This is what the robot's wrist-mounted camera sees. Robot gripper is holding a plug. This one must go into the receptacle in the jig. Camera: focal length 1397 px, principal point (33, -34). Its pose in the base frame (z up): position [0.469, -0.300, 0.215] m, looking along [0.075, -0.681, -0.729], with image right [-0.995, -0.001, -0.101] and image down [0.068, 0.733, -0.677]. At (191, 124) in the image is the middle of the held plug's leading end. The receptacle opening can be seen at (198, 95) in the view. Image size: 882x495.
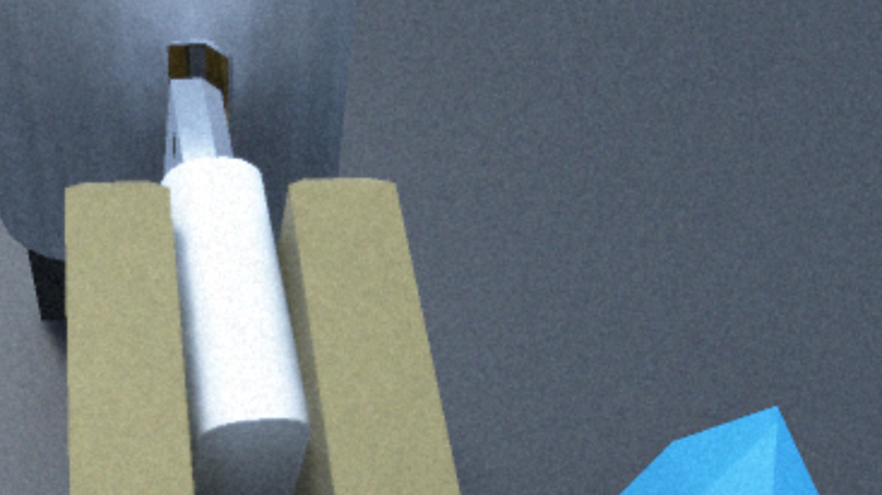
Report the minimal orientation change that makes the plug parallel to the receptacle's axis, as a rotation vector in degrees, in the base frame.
[1, 0, -3]
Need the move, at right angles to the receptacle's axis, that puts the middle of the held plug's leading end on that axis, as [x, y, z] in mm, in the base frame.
[-0.8, 0.0, 1.7]
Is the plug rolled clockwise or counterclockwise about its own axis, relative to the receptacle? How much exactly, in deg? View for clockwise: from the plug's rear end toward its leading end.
clockwise, 4°
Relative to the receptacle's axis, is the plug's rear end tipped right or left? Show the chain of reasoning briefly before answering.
Leading end at (191, 124)
30 mm back along its center line: (246, 449)
If it were straight, that would be at (222, 448)
The difference has a component of 23.6 px right
At about 13.44 px/mm, that's 23.6 / 13.44 = 1.8 mm
Its rear end leans asin(1.8 / 30) = 3° that way, so its leading end points left
Answer: right
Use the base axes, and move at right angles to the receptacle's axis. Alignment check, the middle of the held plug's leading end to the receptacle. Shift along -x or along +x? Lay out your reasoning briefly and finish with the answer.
Move right ≈ 0.9 mm, along [-1.00, 0.00, 0.04]
Move farther from the camera ≈ -1.7 mm, along [-0.04, 0.00, -1.00]
x: 0.9 × -1.0 + -1.7 × -0.04 = -0.8 mm
Answer: -x
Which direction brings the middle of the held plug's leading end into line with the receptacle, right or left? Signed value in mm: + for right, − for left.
0.9
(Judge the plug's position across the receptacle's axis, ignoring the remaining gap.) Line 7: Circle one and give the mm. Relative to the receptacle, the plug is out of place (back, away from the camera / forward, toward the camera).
Back, away from the camera, 1.7 mm
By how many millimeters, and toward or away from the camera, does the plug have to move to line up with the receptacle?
1.7 mm toward the camera.
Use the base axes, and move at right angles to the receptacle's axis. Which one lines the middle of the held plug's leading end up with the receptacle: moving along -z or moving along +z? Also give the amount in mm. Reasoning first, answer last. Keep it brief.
Move right ≈ 0.9 mm, along [-1.00, 0.00, 0.04]
Move farther from the camera ≈ -1.7 mm, along [-0.04, 0.00, -1.00]
z: 0.9 × 0.04 + -1.7 × -1.0 = 1.7 mm
Answer: +z, 1.7 mm
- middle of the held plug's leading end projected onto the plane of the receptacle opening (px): (190, 107)
